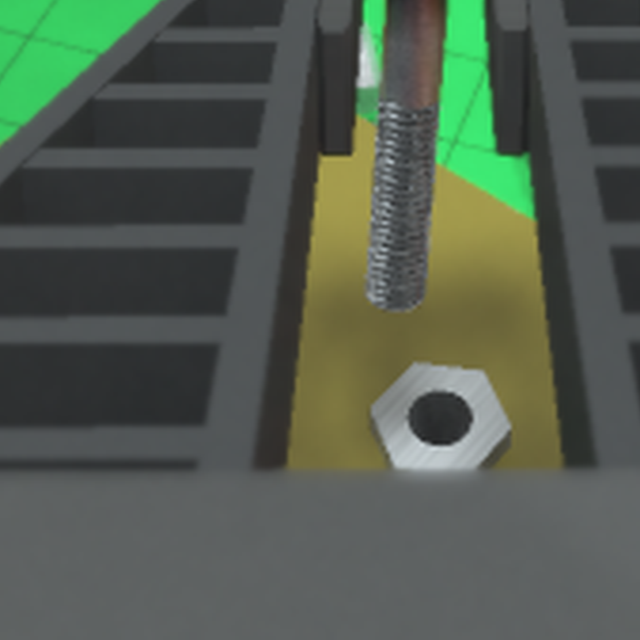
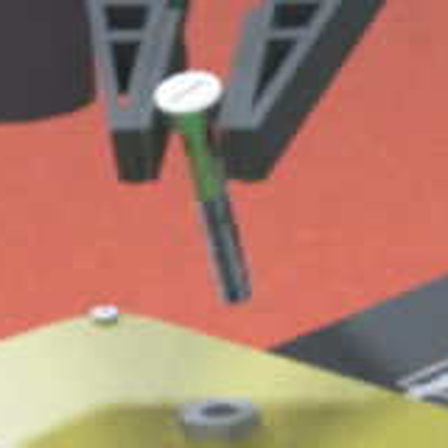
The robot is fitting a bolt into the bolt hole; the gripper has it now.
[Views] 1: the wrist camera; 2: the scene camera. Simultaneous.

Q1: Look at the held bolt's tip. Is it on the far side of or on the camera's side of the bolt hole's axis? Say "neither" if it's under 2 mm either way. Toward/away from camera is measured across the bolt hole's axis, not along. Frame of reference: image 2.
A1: neither
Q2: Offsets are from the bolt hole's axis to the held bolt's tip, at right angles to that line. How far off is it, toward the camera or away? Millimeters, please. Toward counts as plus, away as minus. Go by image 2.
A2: +0.7 mm
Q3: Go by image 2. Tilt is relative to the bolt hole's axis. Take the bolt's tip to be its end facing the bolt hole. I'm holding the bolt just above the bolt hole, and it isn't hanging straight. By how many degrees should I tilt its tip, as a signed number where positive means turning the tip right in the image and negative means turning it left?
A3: -8°
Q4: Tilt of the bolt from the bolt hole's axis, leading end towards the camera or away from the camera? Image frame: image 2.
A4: away
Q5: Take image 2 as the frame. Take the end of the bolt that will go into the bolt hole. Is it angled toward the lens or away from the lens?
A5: Away from the lens
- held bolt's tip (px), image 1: [395, 295]
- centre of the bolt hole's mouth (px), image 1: [440, 418]
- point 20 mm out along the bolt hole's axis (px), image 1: [442, 273]
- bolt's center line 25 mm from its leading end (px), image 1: [415, 18]
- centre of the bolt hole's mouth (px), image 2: [219, 410]
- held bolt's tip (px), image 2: [237, 296]
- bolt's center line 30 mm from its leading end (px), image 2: [195, 122]
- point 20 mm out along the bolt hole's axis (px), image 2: [209, 278]
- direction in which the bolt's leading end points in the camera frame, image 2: [0.15, 0.79, 0.60]
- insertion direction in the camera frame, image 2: [0.05, 0.94, 0.34]
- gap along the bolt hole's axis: 17.2 mm
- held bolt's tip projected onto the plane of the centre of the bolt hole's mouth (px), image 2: [245, 410]
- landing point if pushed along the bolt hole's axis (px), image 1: [396, 419]
